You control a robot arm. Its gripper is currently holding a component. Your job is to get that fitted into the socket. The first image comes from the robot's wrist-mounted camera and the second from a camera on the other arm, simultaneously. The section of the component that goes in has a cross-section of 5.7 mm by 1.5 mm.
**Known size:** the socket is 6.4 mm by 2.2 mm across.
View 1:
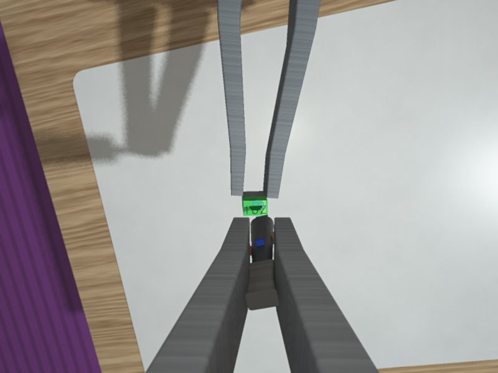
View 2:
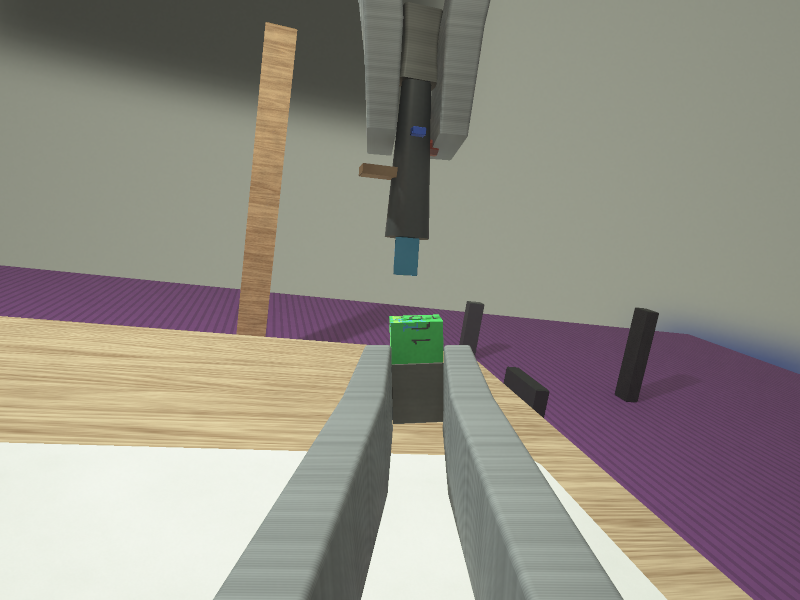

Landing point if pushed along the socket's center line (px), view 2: (405, 317)
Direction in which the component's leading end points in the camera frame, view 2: [-0.06, 1.00, 0.04]
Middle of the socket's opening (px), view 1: (255, 208)
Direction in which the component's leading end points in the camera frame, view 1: [0.03, -0.31, 0.95]
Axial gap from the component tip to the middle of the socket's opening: 9.9 mm
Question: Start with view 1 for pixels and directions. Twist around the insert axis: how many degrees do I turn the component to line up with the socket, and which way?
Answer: 12°, clockwise
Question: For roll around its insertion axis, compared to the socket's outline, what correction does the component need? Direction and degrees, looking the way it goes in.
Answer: Clockwise 12°
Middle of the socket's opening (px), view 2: (415, 318)
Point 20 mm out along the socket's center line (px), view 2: (414, 231)
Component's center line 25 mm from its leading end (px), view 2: (411, 165)
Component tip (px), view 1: (262, 217)
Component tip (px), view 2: (404, 275)
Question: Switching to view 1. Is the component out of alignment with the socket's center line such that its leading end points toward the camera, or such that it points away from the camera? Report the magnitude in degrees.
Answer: 6° toward
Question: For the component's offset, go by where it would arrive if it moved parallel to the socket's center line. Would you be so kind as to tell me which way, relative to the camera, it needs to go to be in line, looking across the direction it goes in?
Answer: Toward the camera
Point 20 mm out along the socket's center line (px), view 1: (258, 219)
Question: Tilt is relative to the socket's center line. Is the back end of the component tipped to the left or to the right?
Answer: left
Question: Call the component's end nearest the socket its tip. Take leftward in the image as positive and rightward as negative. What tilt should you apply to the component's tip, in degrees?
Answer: 7°
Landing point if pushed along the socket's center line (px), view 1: (260, 211)
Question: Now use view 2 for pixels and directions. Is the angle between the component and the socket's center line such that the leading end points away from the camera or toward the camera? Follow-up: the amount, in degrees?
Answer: 8° toward
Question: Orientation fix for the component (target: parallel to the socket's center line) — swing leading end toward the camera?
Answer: No
